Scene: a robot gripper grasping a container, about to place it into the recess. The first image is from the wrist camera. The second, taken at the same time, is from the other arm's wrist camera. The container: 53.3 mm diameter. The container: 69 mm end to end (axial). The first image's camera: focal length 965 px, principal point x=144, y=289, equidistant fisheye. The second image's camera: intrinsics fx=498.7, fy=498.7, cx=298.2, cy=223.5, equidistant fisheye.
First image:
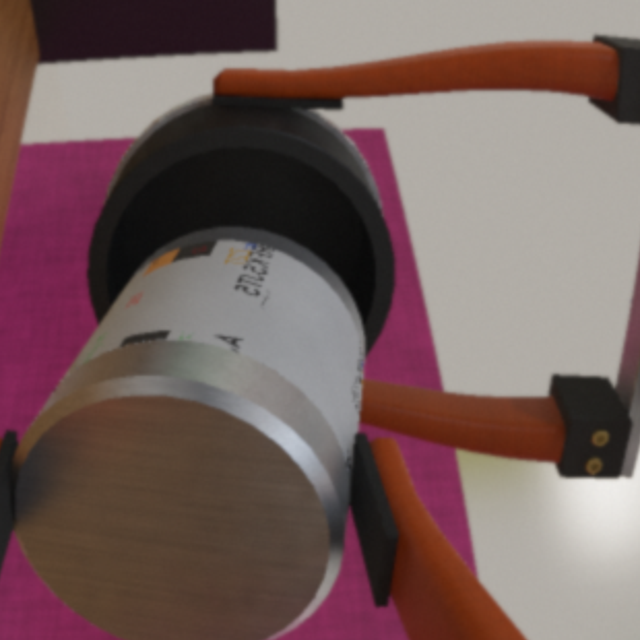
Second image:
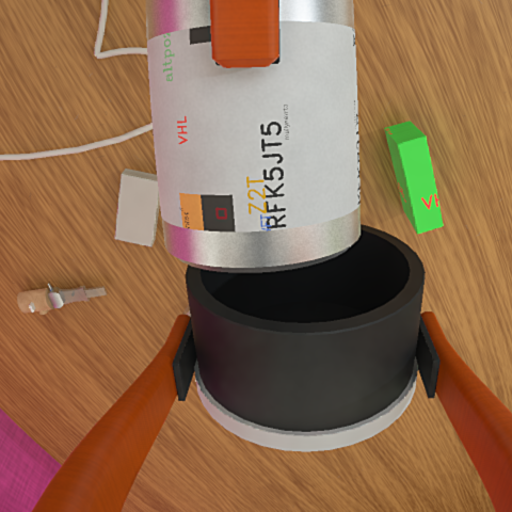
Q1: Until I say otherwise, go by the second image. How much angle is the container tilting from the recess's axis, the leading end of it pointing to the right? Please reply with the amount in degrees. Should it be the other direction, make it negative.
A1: 1
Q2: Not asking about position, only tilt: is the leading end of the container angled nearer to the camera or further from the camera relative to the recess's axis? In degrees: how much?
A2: 8° nearer
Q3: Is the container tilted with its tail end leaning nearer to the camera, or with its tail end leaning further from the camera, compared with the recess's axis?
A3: further
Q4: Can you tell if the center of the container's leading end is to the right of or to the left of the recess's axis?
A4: left
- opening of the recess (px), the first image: x=240, y=280
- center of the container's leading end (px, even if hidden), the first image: x=239, y=342
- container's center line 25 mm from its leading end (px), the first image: x=219, y=399
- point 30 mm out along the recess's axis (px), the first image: x=238, y=336
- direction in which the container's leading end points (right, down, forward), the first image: [0.24, -0.38, 0.89]
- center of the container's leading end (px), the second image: x=262, y=240
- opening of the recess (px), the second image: x=305, y=263
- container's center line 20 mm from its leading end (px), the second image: x=258, y=168
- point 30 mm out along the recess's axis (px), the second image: x=303, y=159
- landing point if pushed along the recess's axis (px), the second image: x=264, y=264
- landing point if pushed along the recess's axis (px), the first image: x=240, y=329
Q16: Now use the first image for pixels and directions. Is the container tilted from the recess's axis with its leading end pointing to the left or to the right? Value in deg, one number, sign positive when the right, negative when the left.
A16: 8
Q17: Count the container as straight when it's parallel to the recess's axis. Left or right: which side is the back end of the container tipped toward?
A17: Left
